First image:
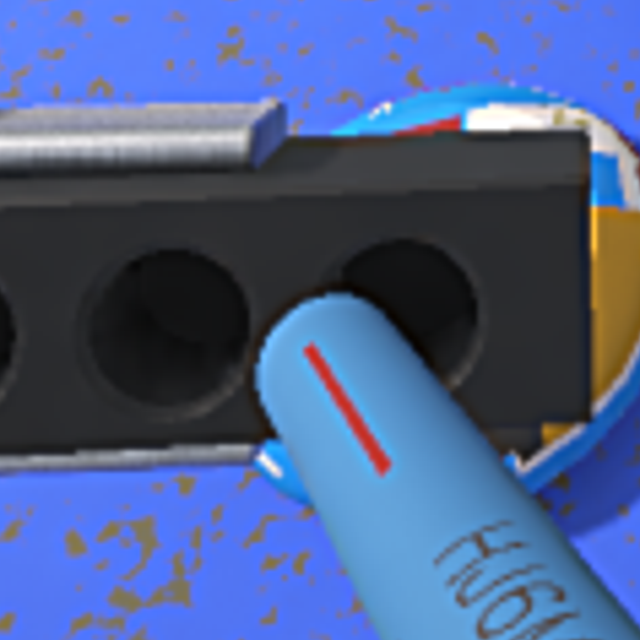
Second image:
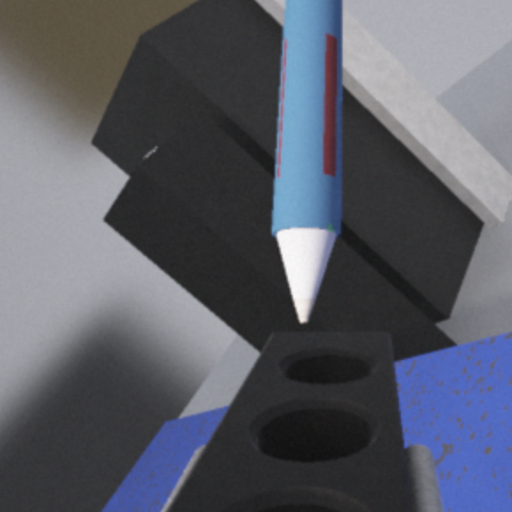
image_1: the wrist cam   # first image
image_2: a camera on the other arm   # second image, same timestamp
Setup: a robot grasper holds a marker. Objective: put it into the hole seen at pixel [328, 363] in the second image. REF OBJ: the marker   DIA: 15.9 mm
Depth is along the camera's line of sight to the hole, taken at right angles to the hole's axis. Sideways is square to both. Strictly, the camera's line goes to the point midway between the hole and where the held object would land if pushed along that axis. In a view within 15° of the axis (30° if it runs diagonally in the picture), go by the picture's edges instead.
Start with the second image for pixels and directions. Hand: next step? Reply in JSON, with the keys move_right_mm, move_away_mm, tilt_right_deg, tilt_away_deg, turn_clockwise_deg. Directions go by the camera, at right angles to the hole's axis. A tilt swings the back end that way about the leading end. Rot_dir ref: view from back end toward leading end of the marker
{"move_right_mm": 5.6, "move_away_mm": 10.3, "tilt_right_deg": -1, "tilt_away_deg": -19, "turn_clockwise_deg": 0}
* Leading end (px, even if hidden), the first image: (299, 320)
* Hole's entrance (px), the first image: (398, 319)
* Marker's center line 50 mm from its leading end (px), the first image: (389, 458)
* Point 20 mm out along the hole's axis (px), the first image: (381, 371)
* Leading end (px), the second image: (303, 321)
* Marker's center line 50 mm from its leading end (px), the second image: (310, 113)
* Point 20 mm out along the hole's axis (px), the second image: (328, 278)
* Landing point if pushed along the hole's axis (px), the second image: (303, 382)
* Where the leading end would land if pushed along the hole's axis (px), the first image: (315, 289)
